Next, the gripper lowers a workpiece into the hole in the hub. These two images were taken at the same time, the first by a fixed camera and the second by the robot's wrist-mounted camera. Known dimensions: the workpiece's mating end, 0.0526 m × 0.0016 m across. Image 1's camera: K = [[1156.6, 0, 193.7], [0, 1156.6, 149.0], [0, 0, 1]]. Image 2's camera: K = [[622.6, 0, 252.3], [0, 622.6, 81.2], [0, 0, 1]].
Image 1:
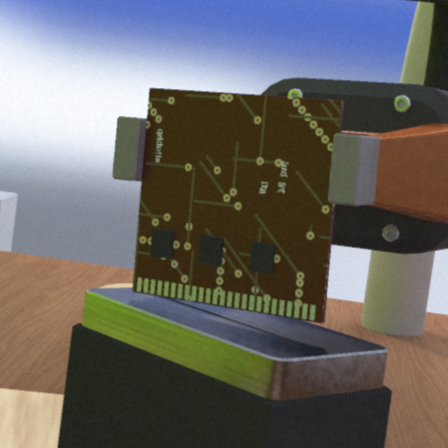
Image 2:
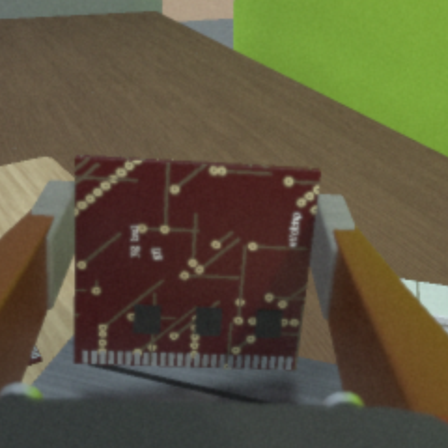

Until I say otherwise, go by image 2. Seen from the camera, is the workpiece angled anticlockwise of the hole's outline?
Yes
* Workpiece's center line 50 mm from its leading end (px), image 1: (241, 104)
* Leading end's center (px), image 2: (186, 365)

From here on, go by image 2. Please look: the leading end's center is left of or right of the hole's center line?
Left

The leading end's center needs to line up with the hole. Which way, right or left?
Right
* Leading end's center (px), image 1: (224, 306)
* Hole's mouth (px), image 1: (224, 317)
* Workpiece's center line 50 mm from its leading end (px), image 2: (199, 173)

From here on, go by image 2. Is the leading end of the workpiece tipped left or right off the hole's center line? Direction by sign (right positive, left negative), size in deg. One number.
-3.2
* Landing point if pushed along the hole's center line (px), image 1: (222, 320)

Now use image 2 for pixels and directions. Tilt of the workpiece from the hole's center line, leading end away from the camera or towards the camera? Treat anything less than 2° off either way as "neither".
neither

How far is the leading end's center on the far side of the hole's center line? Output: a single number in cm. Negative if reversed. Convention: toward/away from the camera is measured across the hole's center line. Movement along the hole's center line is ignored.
0.32

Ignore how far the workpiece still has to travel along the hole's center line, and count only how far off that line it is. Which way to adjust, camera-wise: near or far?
Near.
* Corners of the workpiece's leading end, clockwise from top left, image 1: (134, 292), (137, 291), (322, 322), (319, 323)
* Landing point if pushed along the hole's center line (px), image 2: (186, 376)
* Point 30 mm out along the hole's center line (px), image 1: (240, 198)
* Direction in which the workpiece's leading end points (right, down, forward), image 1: [-0.08, 1.00, 0.02]
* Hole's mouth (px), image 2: (190, 386)

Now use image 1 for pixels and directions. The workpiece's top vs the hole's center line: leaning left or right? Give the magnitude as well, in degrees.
Left, 2.6°

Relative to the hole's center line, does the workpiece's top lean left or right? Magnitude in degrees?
Left, 2.6°
